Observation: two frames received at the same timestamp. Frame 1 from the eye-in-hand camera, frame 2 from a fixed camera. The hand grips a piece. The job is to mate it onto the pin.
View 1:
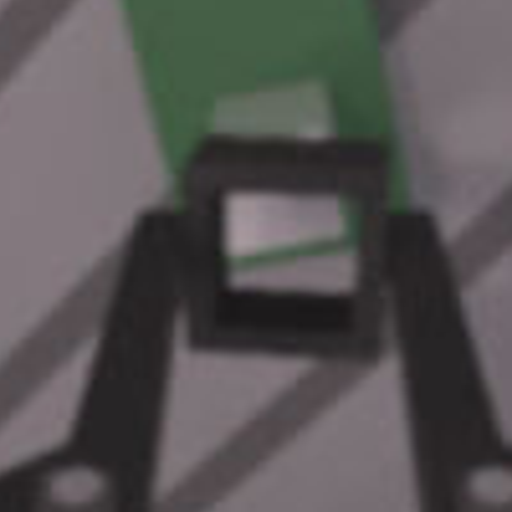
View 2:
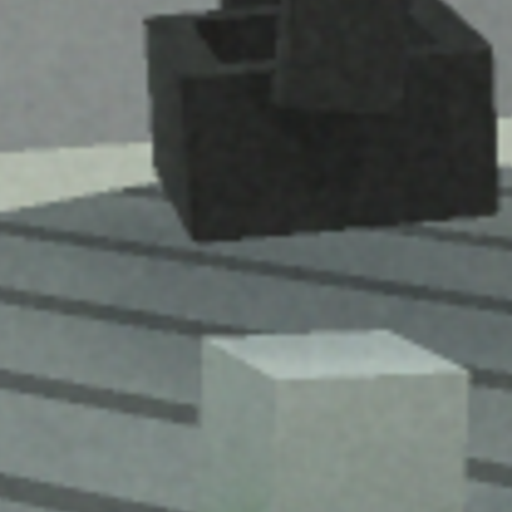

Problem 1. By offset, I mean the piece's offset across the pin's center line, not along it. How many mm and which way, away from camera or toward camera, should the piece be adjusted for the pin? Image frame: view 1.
1 mm away from the camera.

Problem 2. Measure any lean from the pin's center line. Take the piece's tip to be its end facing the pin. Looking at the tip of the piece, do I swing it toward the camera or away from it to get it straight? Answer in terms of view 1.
Toward

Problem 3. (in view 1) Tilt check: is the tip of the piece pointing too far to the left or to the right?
right

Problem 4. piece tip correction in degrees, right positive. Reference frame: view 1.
-5

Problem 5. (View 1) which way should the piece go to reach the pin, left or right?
left

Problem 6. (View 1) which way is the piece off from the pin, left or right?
right

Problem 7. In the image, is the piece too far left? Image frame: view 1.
No

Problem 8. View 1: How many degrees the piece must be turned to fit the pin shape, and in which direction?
12° counterclockwise

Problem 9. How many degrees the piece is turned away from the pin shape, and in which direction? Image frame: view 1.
12° clockwise
